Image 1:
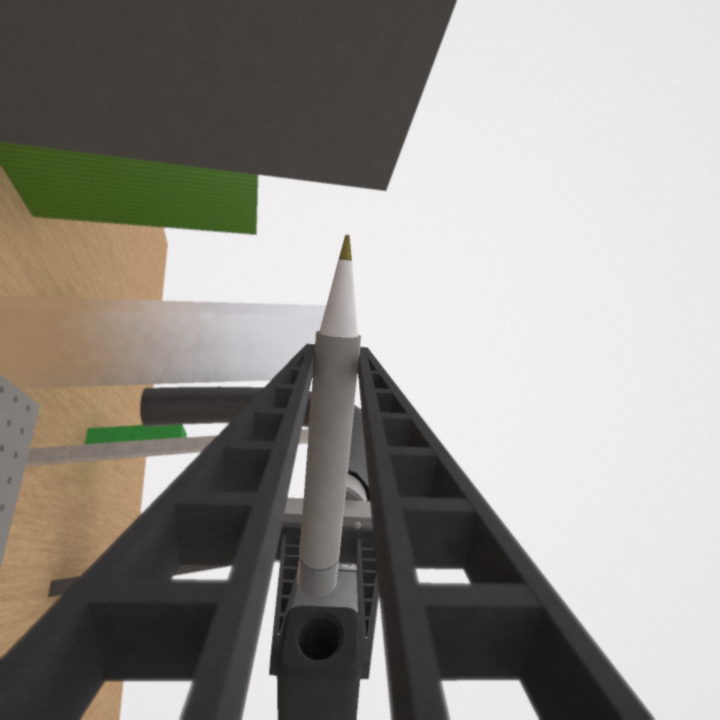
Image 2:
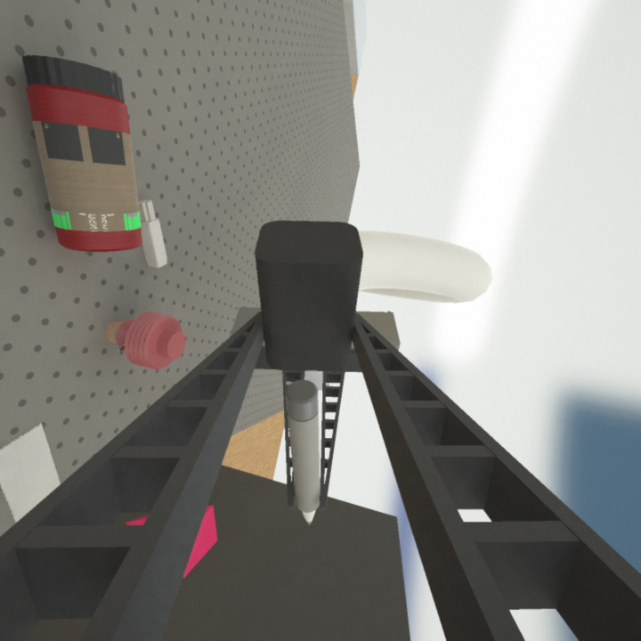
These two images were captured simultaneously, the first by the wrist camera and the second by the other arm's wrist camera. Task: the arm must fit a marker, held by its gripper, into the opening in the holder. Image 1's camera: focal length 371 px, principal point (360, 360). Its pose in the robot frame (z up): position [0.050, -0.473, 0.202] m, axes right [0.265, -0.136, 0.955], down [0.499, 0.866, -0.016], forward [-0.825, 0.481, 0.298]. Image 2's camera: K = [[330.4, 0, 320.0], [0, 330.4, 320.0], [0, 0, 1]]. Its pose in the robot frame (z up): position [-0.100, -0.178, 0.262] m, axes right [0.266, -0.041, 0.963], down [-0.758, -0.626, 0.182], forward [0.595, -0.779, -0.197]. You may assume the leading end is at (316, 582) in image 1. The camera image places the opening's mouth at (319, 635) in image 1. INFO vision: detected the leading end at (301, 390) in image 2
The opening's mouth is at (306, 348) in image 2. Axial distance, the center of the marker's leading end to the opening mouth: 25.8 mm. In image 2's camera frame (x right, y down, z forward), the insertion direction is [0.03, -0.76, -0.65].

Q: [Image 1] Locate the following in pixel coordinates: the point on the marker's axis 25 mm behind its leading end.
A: (321, 528)
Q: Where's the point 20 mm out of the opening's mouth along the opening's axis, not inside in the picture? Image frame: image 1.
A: (320, 599)
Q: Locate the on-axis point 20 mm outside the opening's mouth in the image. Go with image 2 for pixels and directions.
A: (306, 377)
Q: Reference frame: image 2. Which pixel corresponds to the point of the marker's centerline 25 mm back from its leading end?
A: (303, 424)
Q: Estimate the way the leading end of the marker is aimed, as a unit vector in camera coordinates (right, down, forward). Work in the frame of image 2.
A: [-0.01, -0.83, -0.56]
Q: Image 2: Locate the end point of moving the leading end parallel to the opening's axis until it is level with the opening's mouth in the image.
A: (301, 352)
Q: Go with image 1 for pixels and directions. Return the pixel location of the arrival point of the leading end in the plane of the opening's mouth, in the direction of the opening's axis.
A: (315, 628)
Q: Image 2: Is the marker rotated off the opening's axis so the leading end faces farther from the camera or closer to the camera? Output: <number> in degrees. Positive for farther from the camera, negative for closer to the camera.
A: 7
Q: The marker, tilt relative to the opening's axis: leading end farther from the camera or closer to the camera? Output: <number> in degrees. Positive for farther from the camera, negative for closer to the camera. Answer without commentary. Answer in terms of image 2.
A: 7
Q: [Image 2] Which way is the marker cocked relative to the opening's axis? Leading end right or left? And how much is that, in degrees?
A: 2° left
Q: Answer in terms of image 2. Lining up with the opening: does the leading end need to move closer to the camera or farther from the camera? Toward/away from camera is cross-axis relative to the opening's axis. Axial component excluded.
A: Farther
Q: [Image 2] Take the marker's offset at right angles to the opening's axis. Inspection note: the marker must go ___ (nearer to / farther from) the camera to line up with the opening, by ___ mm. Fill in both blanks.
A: Farther from, 2.7 mm
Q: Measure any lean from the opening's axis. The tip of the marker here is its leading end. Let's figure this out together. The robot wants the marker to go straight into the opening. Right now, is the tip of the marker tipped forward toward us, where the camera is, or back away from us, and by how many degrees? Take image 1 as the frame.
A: Forward toward us, 6 degrees.
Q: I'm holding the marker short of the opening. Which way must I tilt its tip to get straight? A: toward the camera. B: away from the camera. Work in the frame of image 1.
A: B
